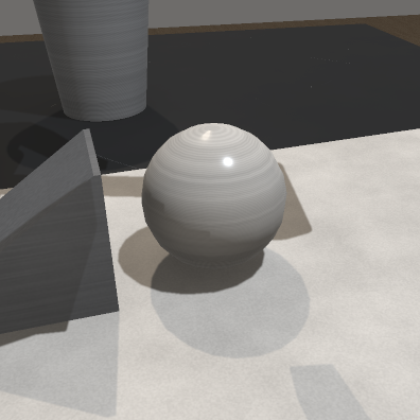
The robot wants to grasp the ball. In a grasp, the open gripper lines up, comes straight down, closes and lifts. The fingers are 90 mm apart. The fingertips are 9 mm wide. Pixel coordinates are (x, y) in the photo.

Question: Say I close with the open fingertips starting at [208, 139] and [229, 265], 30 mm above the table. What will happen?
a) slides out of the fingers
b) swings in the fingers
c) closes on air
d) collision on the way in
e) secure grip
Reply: e
